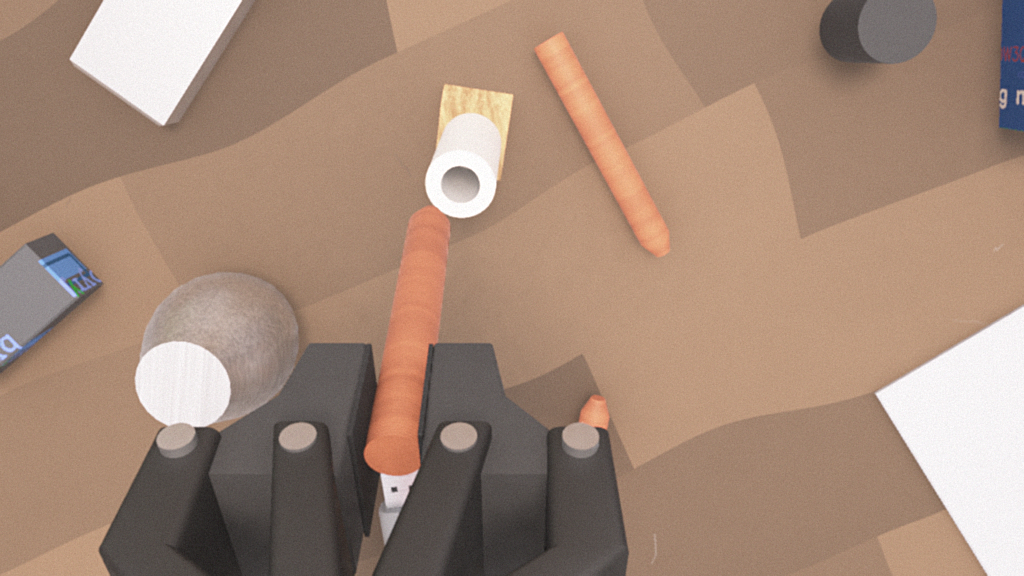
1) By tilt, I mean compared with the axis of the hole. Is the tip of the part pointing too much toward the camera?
Yes

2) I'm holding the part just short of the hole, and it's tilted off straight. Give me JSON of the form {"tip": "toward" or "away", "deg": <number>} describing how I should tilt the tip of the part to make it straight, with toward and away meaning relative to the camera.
{"tip": "away", "deg": 10}

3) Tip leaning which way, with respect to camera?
Toward the camera.

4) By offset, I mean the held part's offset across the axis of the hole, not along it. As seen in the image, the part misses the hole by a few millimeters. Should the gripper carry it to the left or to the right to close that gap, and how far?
To the right, 4.2 mm

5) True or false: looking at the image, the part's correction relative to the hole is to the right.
True

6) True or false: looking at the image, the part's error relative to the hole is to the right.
False

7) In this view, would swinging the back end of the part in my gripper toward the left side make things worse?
No

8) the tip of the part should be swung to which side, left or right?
right

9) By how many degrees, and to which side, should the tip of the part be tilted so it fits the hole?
5° to the right
